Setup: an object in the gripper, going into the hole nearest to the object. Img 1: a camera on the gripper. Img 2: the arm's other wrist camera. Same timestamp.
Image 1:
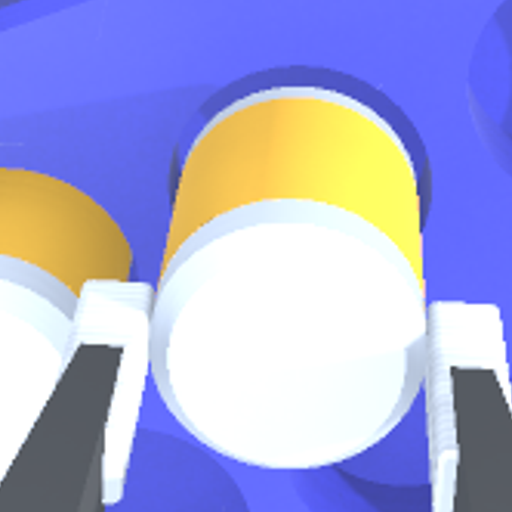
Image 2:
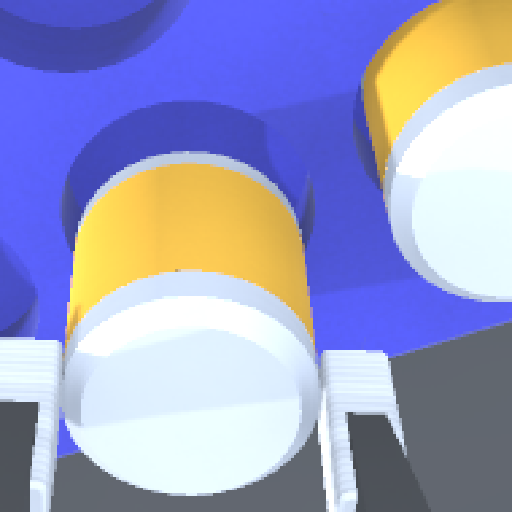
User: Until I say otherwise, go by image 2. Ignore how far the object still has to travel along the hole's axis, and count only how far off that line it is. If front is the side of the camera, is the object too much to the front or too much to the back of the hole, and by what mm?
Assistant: Too much to the back, 1.7 mm.
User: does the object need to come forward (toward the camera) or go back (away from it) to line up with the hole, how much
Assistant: forward, 1.7 mm
